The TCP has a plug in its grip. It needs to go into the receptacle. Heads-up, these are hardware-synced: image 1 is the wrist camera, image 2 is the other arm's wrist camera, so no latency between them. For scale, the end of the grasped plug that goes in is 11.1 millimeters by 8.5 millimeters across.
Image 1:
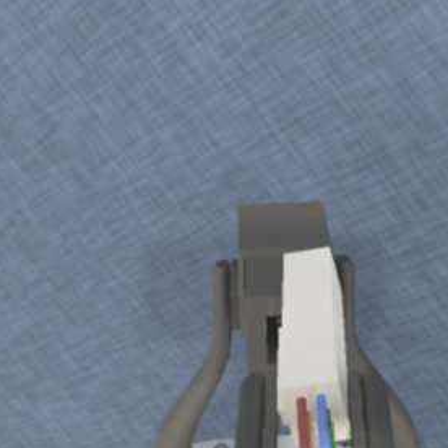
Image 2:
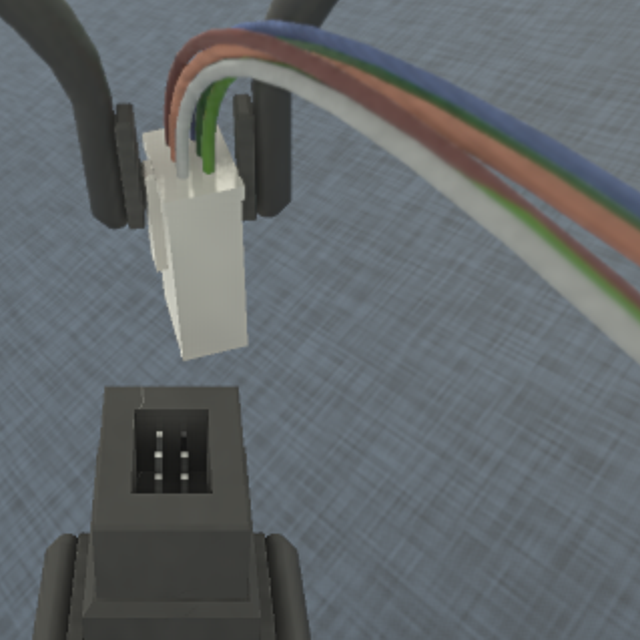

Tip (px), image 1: (313, 272)
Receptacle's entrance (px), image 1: (289, 339)
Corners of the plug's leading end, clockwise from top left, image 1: (284, 253), (329, 245), (341, 290), (297, 297)
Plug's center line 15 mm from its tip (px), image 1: (314, 339)
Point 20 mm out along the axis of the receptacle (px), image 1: (296, 426)
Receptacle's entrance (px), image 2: (171, 449)
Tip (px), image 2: (205, 321)
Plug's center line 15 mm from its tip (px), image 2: (198, 241)
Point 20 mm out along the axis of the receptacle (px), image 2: (171, 319)
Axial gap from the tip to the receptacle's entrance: 3 mm
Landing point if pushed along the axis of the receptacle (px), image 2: (204, 338)
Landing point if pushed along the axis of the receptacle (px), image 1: (311, 261)

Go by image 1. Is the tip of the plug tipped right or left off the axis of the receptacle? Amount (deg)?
5° right

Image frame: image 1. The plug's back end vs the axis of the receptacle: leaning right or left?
Left

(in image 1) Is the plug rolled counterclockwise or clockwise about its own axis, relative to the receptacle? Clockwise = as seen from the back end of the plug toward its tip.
Counterclockwise

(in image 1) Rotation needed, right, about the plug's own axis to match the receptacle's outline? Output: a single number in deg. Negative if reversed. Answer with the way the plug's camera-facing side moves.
+12

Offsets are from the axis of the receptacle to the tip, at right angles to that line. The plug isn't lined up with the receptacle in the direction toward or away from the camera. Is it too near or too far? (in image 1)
Too near

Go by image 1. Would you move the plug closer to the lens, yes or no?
No

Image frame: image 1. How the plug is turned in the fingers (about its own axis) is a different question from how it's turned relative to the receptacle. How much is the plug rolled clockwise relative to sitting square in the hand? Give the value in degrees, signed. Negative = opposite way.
-11

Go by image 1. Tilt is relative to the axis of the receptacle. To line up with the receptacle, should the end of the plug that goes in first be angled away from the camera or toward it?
away
